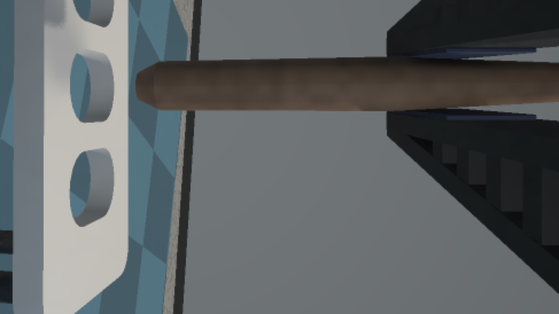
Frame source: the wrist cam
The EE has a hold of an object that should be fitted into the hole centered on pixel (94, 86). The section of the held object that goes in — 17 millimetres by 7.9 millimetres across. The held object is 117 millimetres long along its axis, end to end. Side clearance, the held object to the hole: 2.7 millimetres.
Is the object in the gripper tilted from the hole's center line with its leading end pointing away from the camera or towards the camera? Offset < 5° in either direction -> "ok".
ok

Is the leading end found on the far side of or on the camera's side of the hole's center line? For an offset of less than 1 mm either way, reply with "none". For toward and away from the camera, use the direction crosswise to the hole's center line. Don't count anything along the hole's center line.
camera's side
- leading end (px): (144, 85)
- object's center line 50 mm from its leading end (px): (471, 83)
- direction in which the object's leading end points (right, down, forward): [-0.96, 0.01, 0.27]
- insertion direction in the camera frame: [-0.96, 0.01, 0.27]
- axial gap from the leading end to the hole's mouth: 12 mm
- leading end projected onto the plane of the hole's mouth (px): (78, 86)
